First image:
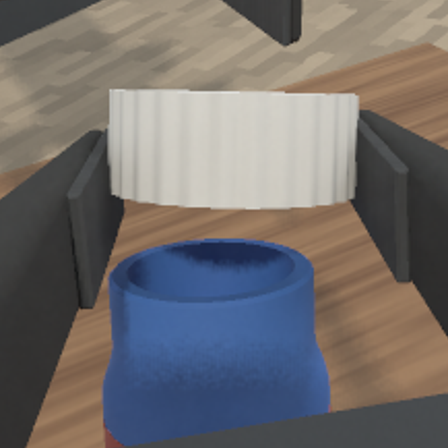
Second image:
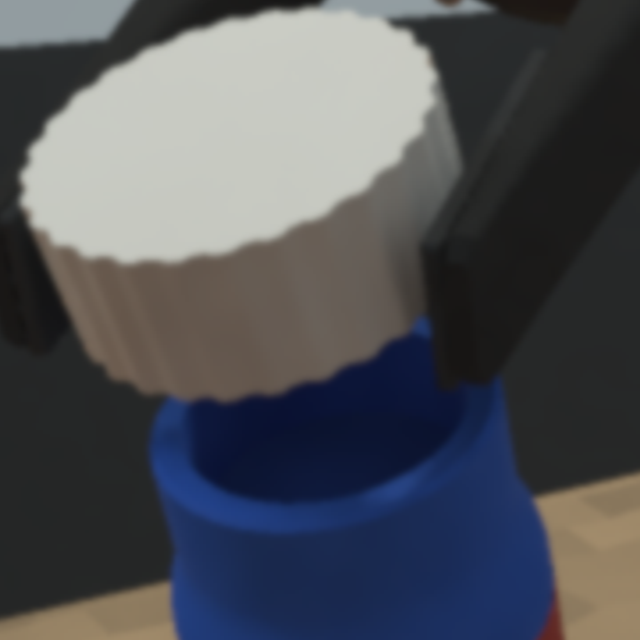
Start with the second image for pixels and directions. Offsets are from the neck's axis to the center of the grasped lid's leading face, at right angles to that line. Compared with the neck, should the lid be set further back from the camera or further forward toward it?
Further forward

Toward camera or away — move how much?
5.5 mm toward the camera.

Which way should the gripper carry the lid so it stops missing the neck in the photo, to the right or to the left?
It should carry it to the right.

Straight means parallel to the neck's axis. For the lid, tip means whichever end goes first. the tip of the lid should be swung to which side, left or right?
left

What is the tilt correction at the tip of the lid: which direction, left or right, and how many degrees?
Left, 6°

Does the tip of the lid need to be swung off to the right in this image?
No.

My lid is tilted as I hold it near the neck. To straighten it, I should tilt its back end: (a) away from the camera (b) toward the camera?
a

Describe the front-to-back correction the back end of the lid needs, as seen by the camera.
Leaning away from the camera

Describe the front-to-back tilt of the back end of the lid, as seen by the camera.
Leaning toward the camera
